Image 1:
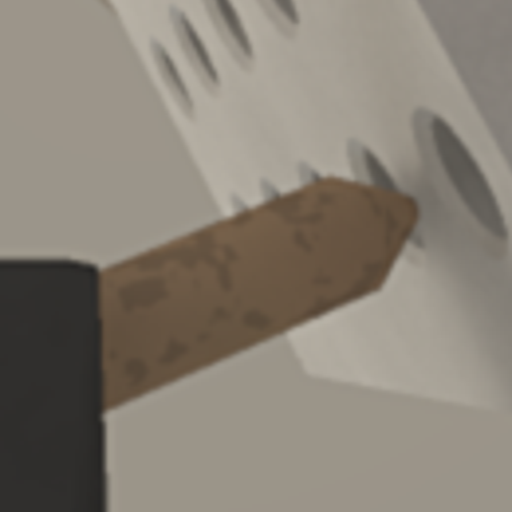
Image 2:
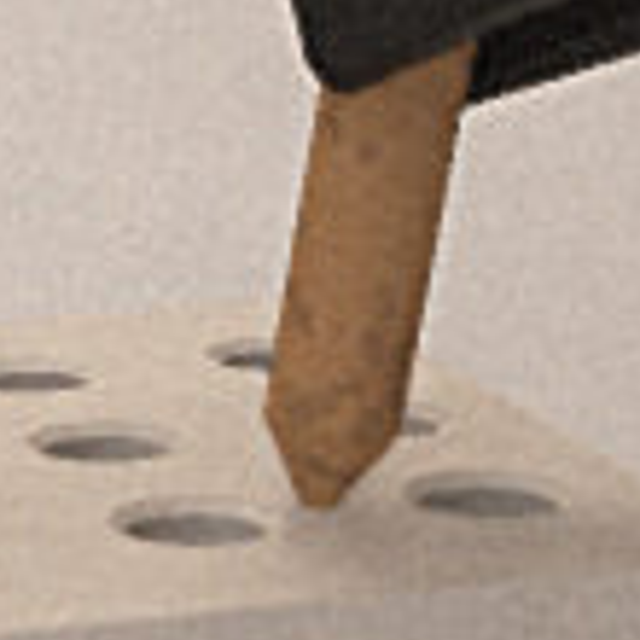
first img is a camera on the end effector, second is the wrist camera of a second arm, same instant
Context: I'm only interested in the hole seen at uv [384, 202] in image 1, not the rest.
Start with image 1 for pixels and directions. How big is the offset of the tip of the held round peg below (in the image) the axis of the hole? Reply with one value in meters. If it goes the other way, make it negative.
0.0016
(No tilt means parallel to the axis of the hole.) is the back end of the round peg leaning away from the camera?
no
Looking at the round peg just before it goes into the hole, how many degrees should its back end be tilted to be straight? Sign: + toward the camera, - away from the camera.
-11.4°
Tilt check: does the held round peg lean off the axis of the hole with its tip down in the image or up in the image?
Down
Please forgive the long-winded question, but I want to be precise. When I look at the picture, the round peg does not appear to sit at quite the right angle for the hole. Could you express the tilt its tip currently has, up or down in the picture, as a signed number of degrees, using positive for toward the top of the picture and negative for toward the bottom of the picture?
-4.9°
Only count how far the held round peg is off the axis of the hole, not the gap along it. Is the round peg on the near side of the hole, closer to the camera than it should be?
Yes
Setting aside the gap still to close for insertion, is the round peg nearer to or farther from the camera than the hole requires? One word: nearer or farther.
nearer
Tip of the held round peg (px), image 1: (412,207)
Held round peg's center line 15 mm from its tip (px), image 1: (265,270)
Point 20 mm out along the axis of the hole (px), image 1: (196,304)
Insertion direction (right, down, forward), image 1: [0.88, -0.44, 0.19]
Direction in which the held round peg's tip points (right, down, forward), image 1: [0.89, -0.30, 0.35]
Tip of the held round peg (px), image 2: (316,507)
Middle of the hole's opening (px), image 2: (196,519)
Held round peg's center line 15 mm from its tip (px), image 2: (352,311)
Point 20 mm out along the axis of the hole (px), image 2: (202,259)
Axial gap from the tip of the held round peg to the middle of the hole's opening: 0.0004 m
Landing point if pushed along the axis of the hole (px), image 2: (316,512)
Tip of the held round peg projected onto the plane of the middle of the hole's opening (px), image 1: (416,205)
